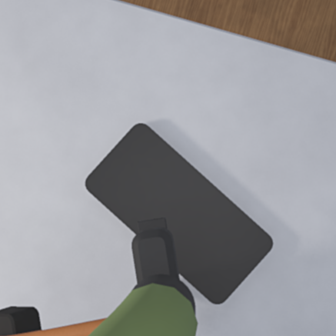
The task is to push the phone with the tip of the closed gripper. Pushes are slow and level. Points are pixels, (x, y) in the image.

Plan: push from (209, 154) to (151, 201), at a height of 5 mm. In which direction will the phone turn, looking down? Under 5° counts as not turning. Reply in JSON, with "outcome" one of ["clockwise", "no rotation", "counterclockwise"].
{"outcome": "counterclockwise"}
